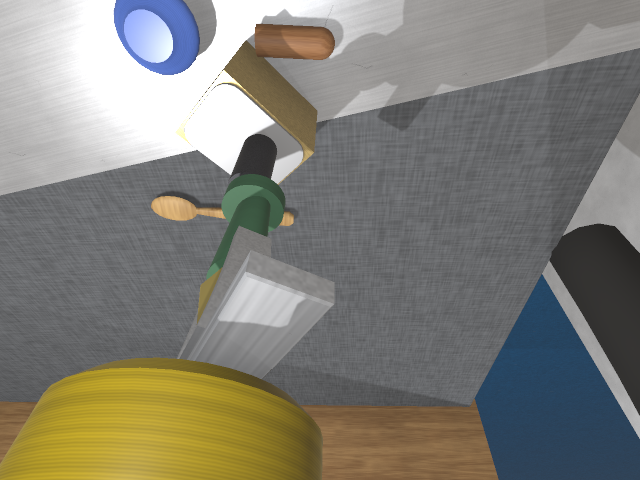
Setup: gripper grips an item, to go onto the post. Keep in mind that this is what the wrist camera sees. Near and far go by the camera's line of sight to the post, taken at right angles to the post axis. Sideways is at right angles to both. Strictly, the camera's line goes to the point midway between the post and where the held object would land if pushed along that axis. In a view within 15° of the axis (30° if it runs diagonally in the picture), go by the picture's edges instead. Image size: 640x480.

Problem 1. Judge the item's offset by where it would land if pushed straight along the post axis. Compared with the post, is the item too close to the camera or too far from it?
Too close

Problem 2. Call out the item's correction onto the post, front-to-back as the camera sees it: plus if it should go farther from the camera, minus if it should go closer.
+3.1 mm

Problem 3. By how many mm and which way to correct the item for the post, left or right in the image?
5.2 mm left

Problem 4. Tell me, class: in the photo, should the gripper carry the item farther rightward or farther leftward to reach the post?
It should carry it farther leftward.

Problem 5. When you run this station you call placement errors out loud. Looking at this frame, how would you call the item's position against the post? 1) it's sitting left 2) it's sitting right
2
